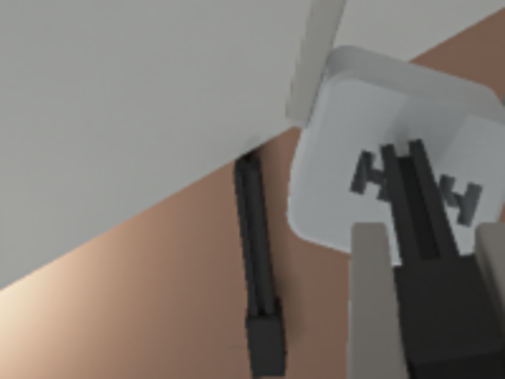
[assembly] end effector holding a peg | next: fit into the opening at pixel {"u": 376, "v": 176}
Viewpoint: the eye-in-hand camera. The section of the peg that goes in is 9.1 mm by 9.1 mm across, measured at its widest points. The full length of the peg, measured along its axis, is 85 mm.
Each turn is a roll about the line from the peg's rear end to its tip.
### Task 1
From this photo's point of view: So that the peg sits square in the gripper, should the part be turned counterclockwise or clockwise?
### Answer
Clockwise
